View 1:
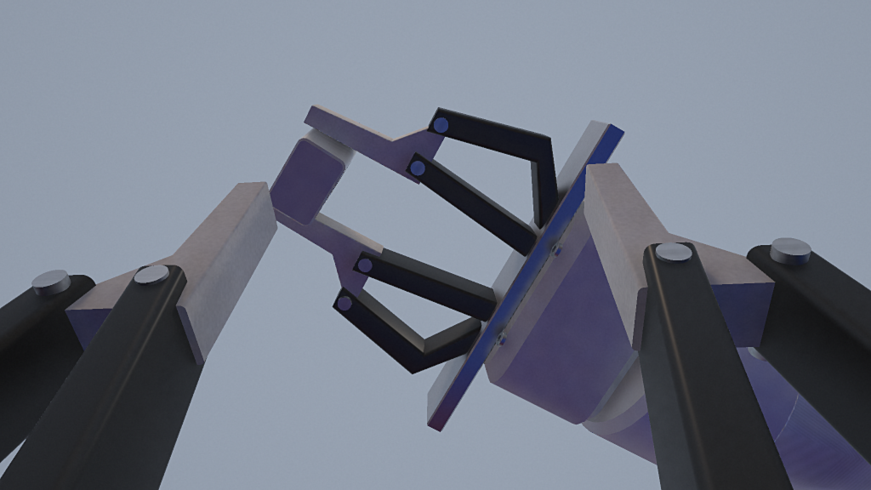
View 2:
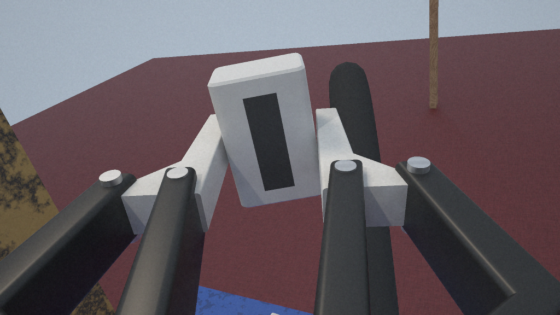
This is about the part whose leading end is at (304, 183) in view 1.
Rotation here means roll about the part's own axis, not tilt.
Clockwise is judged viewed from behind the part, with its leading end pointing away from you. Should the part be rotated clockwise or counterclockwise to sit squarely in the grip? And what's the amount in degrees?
Clockwise, 4 deg
